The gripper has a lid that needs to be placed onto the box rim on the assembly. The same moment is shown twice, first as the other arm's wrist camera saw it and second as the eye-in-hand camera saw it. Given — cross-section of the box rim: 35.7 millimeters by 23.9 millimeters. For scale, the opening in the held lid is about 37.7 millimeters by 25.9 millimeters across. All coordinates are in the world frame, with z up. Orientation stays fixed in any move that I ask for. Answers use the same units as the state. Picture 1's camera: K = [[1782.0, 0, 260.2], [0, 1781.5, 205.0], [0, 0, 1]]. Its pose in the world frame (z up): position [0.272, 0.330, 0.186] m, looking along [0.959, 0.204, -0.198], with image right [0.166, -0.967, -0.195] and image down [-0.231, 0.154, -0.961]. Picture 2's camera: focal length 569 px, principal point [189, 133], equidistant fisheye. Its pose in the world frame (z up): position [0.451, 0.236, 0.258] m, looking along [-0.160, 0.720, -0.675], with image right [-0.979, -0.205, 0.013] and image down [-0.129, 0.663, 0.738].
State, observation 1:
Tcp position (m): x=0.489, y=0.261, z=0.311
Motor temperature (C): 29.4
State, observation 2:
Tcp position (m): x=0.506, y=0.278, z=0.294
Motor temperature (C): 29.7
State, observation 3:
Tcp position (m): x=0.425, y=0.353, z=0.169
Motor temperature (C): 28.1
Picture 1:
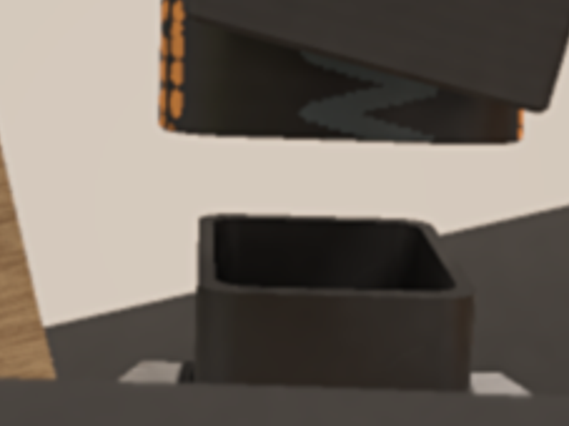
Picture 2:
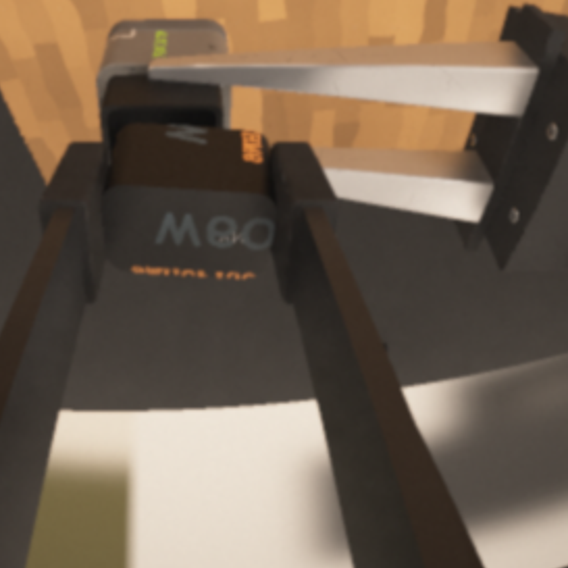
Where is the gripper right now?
x=0.425, y=0.353, z=0.169
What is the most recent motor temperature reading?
28.1 C
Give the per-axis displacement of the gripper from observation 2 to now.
x=-0.081, y=0.075, z=-0.125
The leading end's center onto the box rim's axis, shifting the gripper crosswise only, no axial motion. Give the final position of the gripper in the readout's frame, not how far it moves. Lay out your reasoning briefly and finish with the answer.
Now at x=0.425, y=0.353, z=0.169
Move by x=0.009, y=0.001, z=0.000
x: 0.425 + 0.009 = 0.434
y: 0.353 + 0.001 = 0.354
z: 0.169 + 0.000 = 0.169
So: x=0.434, y=0.354, z=0.169
